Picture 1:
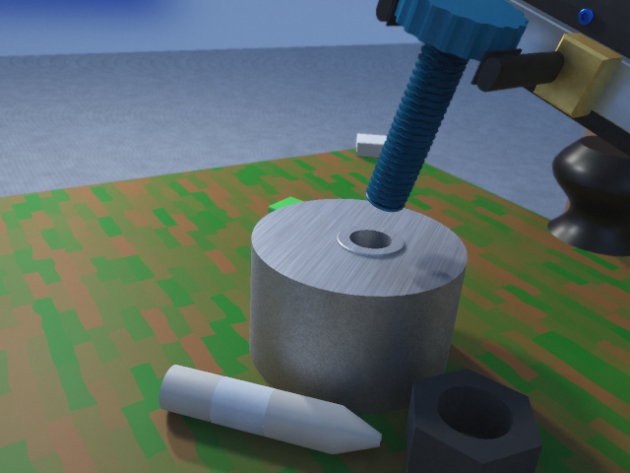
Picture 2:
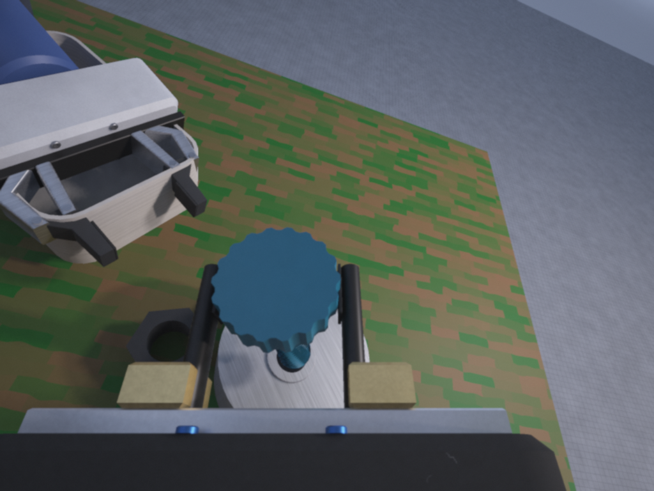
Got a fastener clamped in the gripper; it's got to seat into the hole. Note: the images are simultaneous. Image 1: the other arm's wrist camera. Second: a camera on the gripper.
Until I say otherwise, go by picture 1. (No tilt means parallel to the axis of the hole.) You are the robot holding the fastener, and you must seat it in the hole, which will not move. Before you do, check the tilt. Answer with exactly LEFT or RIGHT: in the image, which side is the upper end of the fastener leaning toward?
RIGHT

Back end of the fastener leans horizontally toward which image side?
Right

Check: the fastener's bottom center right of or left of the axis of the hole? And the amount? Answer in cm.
0.35 cm right

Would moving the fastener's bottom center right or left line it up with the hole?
Left

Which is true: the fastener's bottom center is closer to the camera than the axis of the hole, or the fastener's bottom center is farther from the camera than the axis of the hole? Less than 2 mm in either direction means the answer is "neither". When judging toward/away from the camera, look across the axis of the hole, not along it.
neither

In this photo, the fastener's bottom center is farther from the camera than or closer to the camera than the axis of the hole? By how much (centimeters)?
0.06 cm farther

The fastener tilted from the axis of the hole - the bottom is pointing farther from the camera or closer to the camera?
Farther

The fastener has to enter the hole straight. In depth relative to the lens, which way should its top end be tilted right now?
Away from the lens

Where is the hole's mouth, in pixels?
(370, 238)

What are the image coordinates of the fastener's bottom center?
(384, 199)

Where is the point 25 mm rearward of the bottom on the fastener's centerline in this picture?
(407, 144)

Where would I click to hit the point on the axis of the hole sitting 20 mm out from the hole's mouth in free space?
(376, 191)

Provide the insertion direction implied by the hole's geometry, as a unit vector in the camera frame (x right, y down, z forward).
[-0.06, 0.90, 0.43]

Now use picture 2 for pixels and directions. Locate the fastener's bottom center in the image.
(294, 352)

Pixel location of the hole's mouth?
(291, 356)

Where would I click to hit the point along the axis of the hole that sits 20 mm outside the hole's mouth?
(301, 345)

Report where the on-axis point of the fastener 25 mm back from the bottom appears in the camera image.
(290, 335)

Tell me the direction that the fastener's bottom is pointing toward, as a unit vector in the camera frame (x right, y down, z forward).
[0.00, 0.55, 0.84]

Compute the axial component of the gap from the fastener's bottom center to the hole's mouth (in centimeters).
1.66

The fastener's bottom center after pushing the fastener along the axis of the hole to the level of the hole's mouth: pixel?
(287, 361)

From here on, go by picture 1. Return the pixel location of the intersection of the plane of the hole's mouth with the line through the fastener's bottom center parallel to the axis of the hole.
(379, 239)

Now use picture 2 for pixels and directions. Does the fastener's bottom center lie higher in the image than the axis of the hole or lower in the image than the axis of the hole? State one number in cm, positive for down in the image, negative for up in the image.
0.28

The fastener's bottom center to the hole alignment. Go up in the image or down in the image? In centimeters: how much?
0.28 cm up

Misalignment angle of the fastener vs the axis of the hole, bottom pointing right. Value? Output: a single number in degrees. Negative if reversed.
18

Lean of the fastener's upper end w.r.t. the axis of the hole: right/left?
Left
